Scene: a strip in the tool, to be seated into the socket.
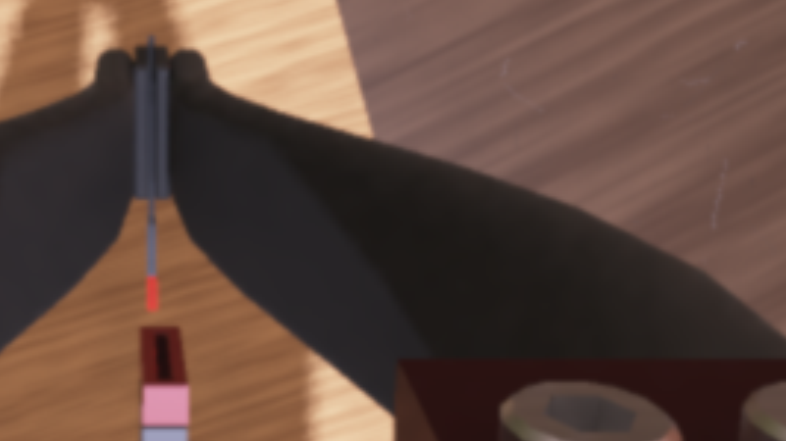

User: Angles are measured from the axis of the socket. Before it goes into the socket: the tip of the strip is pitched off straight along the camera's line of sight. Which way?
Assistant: Toward the lens

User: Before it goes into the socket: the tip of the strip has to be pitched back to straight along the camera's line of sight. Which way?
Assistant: Away from the lens

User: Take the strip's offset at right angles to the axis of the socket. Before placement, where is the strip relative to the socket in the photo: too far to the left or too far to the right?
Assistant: It's too far to the left.

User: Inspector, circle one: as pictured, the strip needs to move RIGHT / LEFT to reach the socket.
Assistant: Right

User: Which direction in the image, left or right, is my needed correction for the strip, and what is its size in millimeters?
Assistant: Right, 1.4 mm

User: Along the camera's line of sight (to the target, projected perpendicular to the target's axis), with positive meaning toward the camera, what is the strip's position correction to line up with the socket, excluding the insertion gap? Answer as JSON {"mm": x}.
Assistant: {"mm": -2.6}

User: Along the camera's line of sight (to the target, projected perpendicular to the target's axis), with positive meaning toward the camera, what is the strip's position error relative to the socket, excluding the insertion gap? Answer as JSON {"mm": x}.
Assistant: {"mm": 2.6}

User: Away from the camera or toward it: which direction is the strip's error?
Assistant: Toward the camera.
